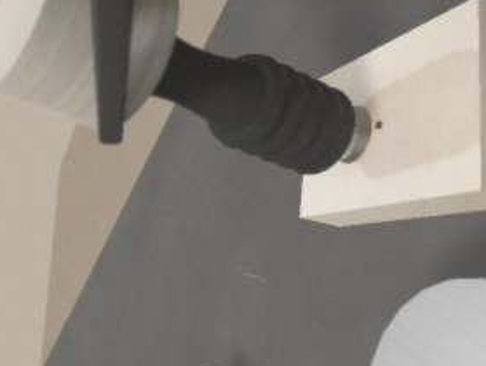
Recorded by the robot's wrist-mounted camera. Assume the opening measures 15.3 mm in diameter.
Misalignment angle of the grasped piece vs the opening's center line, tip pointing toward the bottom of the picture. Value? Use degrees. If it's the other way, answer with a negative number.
6
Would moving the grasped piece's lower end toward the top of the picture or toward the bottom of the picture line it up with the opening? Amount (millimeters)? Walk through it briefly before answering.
Tip at [339, 140], opening at [352, 134]
Gap along the axis ≈ 3.4 mm
Pushed straight in, it lands at [351, 143]
Its miss has a component of 9.1 px toward the bottom of the picture
Scale that way ≈ 3.93 px/mm
Offset = 9.1 / 3.93 = 2.3 mm
So: up, 2.3 mm
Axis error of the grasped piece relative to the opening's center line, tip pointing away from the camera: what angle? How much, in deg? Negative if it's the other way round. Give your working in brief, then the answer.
If it were straight, the grasped piece would be seen about 58° from end-on
It's seen about 42° from end-on
Its back end leans 58 - 42 = 16° nearer to the camera, so its tip points further from the camera
So: 16
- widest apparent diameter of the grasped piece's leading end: 41 px
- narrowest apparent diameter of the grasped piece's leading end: 32 px
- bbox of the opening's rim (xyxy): [334, 105, 371, 163]
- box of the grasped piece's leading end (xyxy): [323, 121, 357, 160]
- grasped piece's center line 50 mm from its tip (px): [186, 75]
